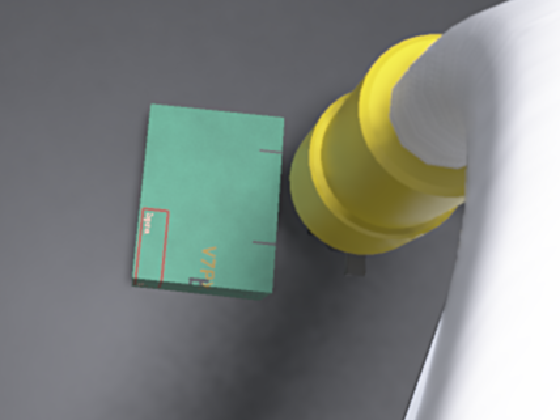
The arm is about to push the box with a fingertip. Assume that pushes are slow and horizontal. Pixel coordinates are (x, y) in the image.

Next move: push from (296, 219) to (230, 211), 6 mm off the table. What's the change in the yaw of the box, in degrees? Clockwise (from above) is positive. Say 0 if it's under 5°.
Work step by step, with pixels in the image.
In the image, it goes mostly left.
The center of mass is at (206, 204). Projected to the push's height, it's at (203, 209).
The push's line passes through the center of mass.
Pushing left, through the center of mass, slides it with almost no turn.
Answer: 0
